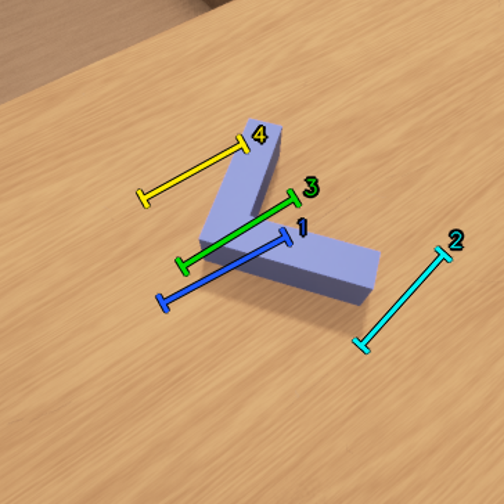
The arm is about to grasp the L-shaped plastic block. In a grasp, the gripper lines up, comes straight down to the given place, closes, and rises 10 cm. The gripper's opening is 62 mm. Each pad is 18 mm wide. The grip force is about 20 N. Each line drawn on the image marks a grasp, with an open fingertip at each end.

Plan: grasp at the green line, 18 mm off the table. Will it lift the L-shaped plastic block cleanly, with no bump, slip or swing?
Yes.
